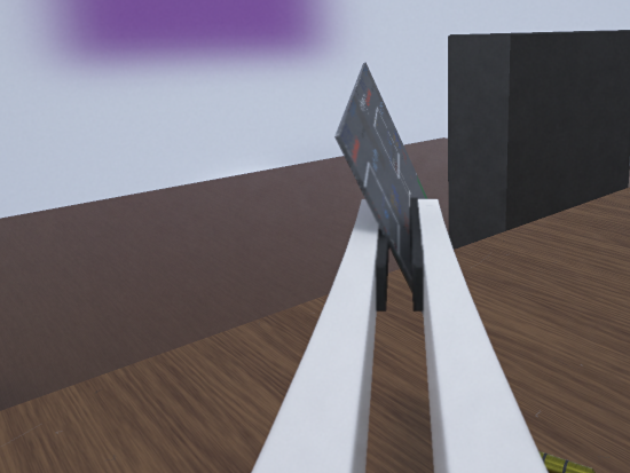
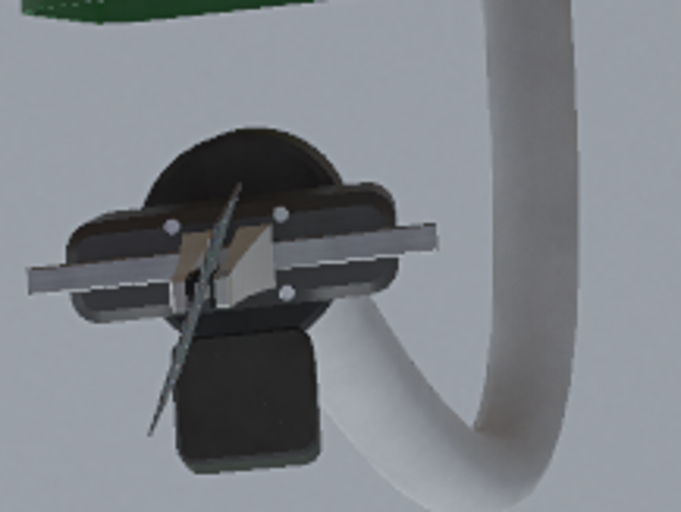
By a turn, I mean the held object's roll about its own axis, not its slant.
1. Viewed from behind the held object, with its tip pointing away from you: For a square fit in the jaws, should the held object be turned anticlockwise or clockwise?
clockwise

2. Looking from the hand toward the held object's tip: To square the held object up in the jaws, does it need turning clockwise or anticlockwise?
clockwise

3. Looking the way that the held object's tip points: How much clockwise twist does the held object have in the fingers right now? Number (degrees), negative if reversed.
-24

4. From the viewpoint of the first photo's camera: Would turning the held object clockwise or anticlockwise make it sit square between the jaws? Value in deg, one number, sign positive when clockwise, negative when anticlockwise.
24
